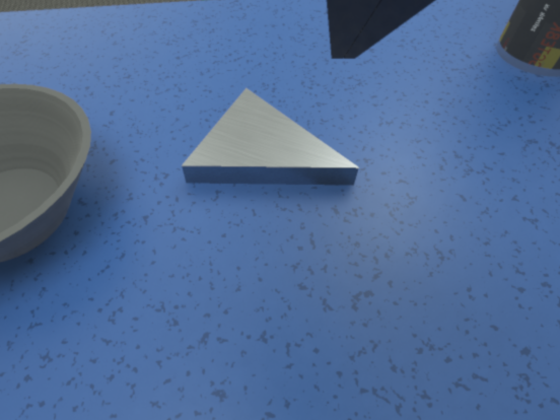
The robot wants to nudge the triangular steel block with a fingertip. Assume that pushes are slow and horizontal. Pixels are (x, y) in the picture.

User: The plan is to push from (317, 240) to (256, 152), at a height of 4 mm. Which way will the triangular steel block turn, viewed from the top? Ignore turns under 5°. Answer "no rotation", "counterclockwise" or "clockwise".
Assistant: no rotation
